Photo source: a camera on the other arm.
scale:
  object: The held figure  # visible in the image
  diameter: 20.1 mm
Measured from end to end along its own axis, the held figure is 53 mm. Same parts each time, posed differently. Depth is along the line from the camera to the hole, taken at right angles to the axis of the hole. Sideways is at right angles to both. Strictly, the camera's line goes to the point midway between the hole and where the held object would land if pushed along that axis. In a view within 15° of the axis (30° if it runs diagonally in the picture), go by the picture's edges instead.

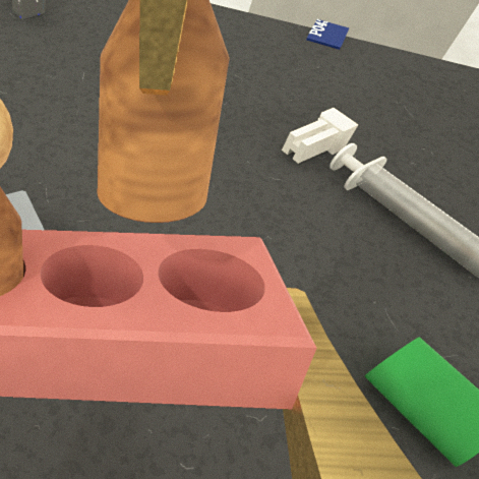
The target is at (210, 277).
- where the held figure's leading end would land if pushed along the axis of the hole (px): (141, 271)

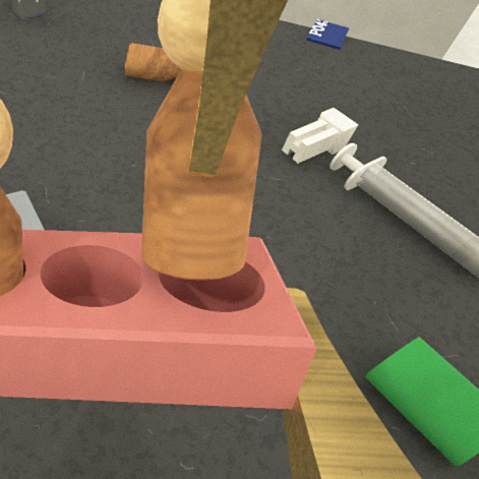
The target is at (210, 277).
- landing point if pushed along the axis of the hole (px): (188, 274)

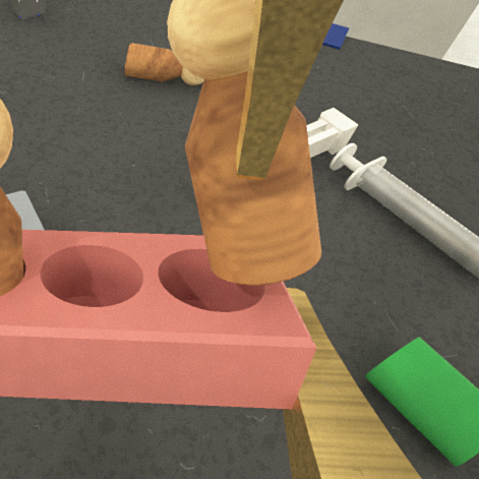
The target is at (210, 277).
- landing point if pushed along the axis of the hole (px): (256, 284)

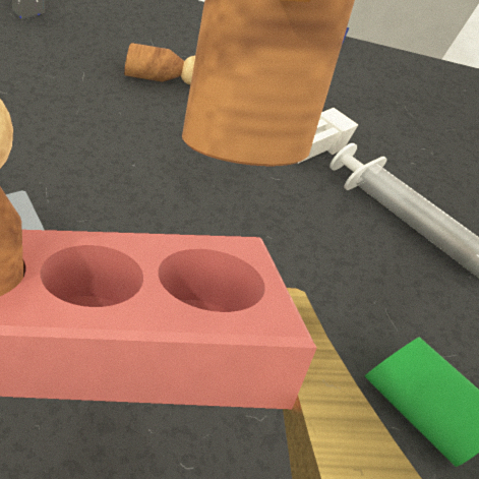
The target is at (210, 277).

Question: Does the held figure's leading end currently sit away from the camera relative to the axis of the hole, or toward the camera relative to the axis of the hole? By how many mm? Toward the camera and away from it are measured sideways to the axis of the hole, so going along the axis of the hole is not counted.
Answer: 3.7 mm toward
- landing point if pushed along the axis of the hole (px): (210, 288)

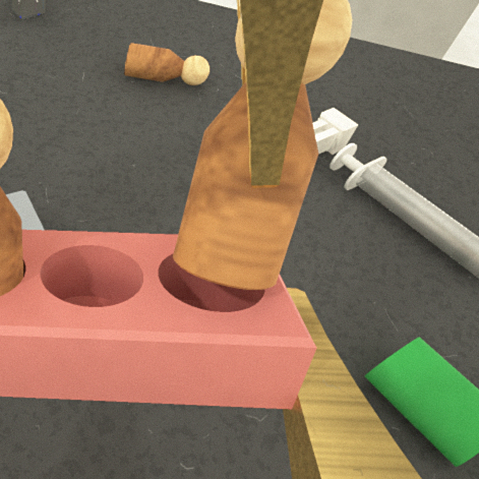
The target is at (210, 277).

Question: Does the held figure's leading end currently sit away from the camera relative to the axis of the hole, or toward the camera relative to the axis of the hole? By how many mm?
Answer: 0.6 mm toward
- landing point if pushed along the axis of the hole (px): (219, 281)

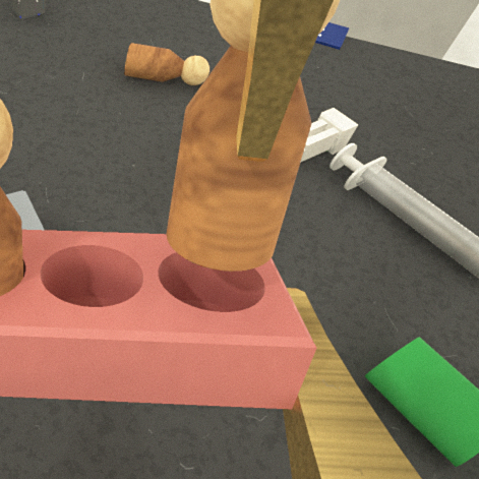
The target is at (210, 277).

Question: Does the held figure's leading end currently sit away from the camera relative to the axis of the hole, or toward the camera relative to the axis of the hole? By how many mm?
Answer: 0.0 mm
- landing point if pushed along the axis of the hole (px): (210, 277)

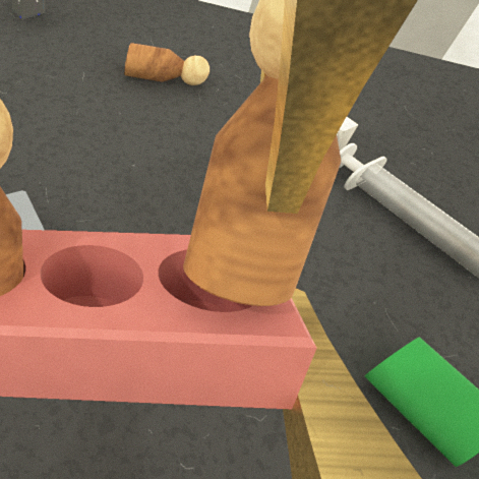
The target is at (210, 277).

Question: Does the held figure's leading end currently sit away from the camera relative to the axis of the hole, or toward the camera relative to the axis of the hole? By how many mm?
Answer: 5.1 mm toward
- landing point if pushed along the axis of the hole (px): (231, 298)

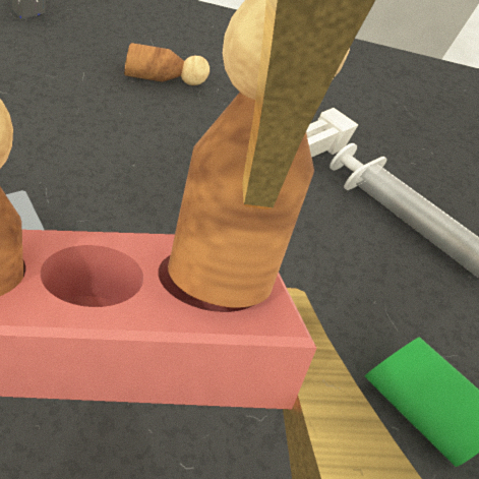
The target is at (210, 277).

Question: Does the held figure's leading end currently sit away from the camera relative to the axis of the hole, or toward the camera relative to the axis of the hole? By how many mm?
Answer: 1.4 mm toward
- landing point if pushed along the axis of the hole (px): (217, 283)
